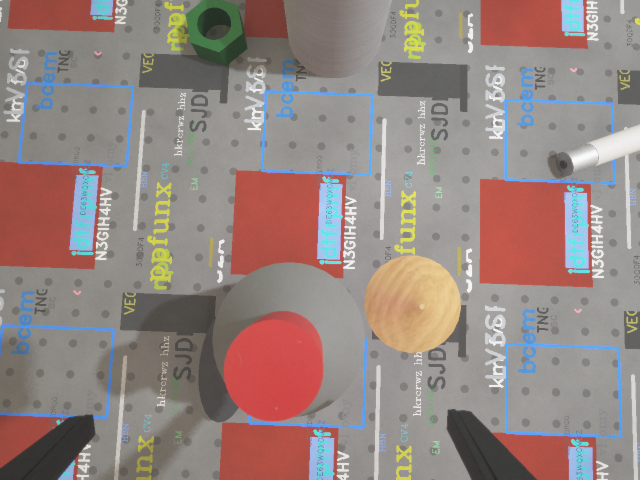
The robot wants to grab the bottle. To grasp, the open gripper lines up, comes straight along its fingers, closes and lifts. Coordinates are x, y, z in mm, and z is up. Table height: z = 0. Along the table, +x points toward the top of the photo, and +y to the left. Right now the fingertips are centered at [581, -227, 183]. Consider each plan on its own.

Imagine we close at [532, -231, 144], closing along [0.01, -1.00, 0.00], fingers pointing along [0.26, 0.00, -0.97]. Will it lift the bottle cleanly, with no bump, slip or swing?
No

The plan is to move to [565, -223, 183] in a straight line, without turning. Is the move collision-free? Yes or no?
Yes

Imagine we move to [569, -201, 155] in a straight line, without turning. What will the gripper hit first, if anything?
Nothing

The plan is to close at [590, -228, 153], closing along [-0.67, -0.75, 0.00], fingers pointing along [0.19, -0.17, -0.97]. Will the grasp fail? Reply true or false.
false

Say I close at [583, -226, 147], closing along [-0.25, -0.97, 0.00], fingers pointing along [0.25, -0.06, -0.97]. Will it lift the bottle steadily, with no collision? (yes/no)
no

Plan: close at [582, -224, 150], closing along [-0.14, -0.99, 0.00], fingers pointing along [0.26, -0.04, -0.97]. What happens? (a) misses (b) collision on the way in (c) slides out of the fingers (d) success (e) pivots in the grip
c

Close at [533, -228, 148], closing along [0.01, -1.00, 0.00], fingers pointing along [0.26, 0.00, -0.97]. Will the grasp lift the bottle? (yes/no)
no

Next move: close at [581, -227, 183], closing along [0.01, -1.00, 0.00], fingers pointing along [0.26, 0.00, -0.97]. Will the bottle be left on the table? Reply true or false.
true
